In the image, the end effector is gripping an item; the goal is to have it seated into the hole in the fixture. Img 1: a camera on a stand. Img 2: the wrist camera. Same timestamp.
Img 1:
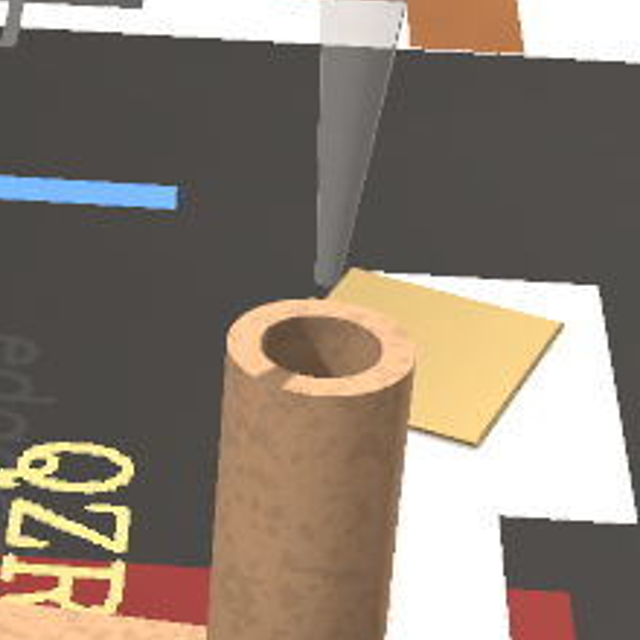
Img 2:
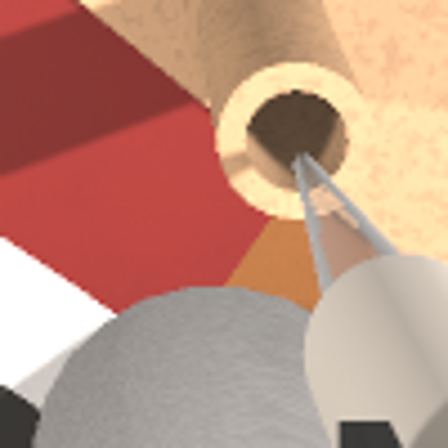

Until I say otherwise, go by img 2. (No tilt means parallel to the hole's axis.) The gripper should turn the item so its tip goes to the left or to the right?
So the tip goes to the right.
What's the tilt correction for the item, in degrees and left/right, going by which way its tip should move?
4° right
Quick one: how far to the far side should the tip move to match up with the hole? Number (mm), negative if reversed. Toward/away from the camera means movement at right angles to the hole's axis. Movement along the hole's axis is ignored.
0
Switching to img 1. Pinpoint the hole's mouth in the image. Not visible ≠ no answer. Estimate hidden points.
(321,346)
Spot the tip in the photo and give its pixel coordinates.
(327,281)
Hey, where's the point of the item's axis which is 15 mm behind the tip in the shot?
(345,145)
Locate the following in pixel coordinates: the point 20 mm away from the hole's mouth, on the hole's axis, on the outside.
(336,172)
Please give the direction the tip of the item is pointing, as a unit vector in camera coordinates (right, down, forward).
[-0.07, 0.88, 0.46]
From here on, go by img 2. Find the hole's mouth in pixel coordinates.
(296,141)
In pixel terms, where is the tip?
(303,164)
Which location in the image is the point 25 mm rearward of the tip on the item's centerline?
(345,244)
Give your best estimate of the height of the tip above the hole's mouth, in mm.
8
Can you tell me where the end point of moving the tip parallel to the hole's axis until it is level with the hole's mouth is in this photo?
(296,141)
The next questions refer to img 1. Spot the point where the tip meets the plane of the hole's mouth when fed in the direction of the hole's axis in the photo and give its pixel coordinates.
(321,346)
